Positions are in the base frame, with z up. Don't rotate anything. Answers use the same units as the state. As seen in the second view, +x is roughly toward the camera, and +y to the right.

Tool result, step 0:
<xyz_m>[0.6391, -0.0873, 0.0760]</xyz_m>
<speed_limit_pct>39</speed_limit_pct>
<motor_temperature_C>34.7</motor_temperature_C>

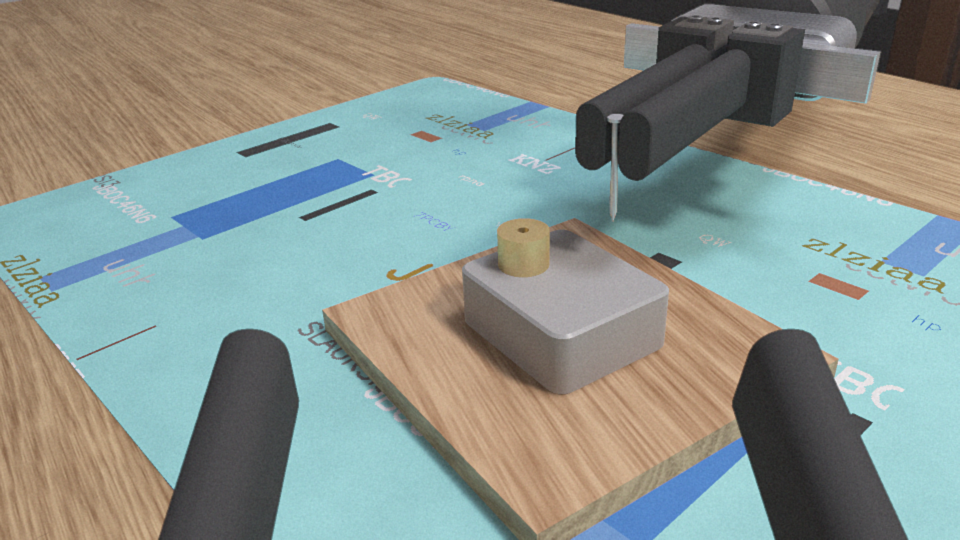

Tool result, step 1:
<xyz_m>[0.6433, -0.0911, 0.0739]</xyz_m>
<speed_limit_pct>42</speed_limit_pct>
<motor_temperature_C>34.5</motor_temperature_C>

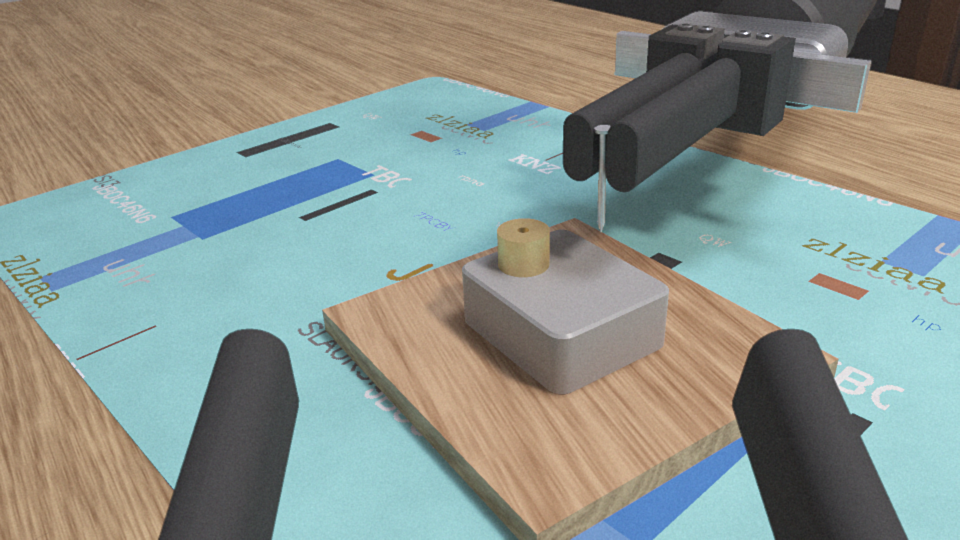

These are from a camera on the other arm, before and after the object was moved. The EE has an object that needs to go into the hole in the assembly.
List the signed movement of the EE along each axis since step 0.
[0.0042, -0.0038, -0.0021]
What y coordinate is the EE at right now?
-0.0911 m
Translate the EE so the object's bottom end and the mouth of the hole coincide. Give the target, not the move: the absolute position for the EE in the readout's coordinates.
[0.6428, -0.1167, 0.0737]
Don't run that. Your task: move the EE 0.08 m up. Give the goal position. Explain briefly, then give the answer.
Now at [0.6433, -0.0911, 0.0739]
Move by [0.0000, 0.0000, 0.0800]
x: 0.6433 + 0.0000 = 0.6433
y: -0.0911 + 0.0000 = -0.0911
z: 0.0739 + 0.0800 = 0.1539
Answer: [0.6433, -0.0911, 0.1539]
